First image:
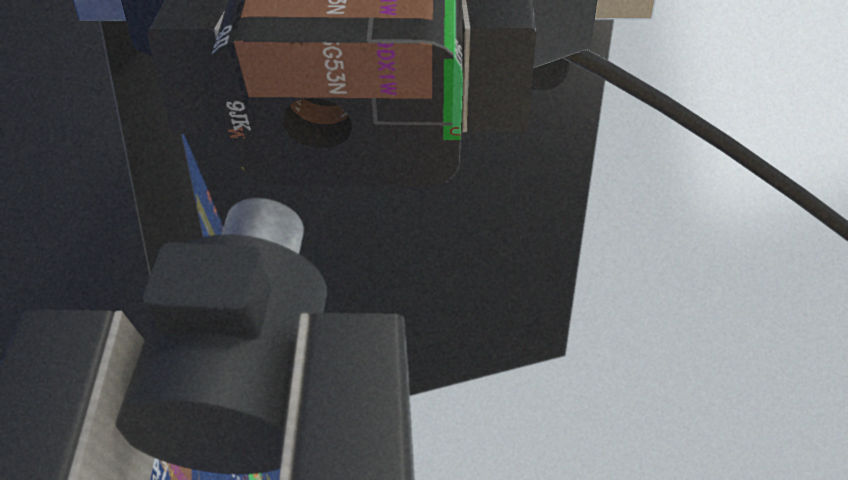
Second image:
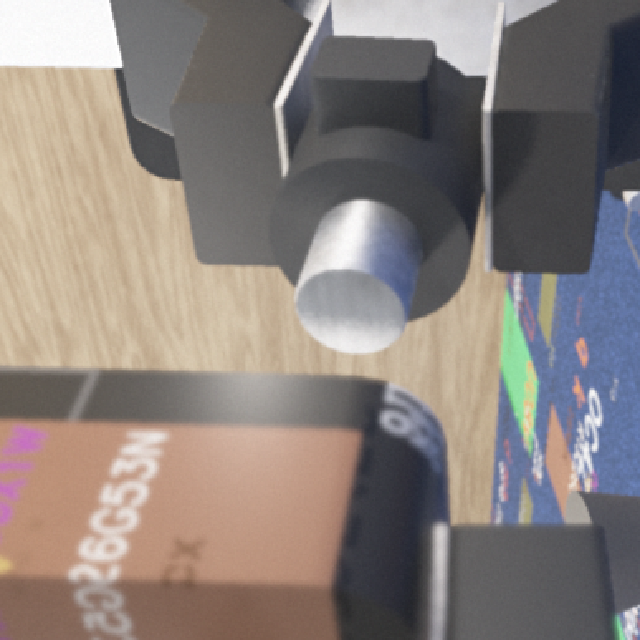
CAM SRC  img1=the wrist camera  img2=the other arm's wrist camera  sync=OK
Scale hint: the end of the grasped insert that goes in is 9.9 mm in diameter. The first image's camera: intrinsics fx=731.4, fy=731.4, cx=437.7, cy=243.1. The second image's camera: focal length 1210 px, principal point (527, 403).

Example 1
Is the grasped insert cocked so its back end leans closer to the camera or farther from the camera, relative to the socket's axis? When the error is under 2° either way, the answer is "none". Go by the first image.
none
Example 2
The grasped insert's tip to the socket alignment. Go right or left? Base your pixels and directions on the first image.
Right
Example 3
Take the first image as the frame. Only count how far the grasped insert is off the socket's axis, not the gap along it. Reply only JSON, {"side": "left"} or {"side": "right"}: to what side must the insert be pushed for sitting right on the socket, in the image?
{"side": "right"}
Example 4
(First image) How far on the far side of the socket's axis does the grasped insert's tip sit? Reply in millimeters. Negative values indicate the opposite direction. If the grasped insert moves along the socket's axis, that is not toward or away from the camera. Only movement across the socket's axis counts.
-2.6
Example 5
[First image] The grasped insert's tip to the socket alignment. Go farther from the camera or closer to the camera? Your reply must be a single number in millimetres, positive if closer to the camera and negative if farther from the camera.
-2.6
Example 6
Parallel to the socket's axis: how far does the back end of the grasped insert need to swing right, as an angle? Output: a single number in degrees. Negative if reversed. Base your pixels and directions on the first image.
+3
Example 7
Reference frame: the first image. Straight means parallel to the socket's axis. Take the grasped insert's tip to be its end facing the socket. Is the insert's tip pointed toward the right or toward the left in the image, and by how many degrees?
Toward the right, 3°
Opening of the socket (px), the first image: (317, 124)
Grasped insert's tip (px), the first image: (266, 222)
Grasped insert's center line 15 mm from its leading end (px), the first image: (240, 319)
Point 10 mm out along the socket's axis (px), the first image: (309, 173)
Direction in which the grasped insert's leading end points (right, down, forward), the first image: [0.06, -0.78, 0.62]
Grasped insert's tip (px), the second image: (350, 312)
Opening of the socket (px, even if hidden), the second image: (263, 529)
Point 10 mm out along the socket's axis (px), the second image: (287, 437)
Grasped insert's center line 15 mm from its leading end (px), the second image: (379, 212)
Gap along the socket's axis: 21.9 mm
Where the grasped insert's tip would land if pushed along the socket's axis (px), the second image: (307, 495)
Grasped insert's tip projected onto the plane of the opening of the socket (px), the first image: (288, 105)
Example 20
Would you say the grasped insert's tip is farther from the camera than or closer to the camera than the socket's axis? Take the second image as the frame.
Closer
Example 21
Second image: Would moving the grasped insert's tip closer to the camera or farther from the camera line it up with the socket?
Farther
